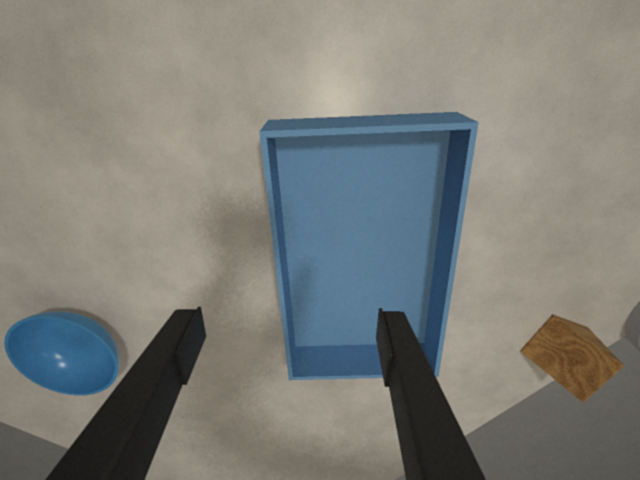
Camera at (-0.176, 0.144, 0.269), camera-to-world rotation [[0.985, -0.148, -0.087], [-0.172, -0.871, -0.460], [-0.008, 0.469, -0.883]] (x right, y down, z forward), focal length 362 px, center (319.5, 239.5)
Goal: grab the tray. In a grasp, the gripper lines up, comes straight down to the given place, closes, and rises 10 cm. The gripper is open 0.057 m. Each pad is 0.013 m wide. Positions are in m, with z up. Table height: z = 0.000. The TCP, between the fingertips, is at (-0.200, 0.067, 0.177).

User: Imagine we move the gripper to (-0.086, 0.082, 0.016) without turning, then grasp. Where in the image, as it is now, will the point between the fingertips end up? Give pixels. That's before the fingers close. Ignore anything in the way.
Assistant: (469, 124)

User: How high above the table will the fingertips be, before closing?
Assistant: 0.016 m

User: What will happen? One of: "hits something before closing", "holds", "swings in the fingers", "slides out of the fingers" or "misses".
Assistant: hits something before closing
